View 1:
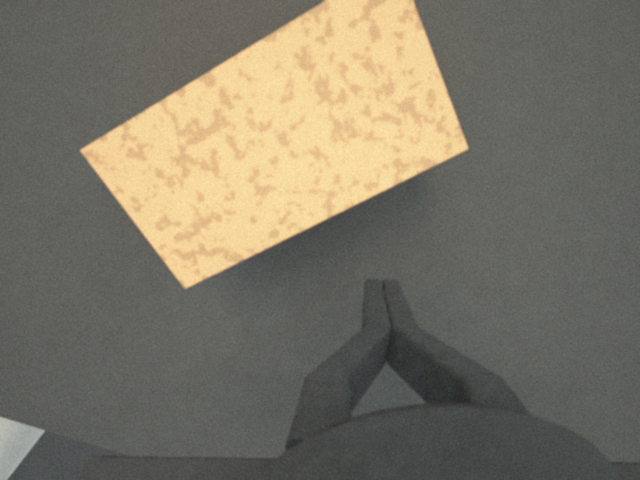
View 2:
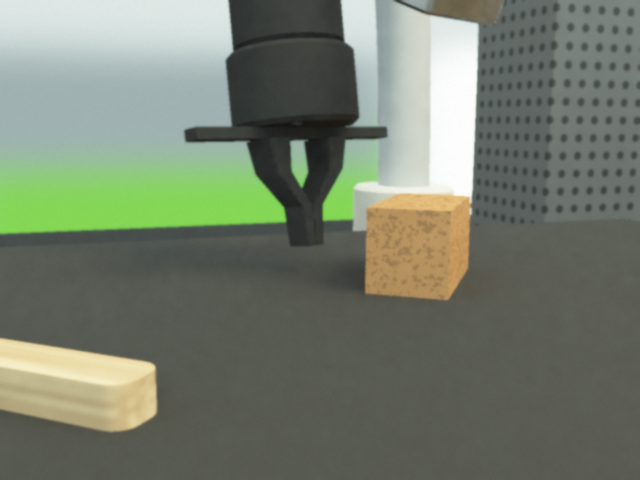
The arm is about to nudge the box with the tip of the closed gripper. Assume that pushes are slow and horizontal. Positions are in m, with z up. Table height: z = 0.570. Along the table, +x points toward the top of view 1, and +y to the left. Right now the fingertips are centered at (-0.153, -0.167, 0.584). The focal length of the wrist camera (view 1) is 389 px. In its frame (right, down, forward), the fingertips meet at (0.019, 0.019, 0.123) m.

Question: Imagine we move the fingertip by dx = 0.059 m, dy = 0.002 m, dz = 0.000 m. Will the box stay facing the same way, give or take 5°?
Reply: No.
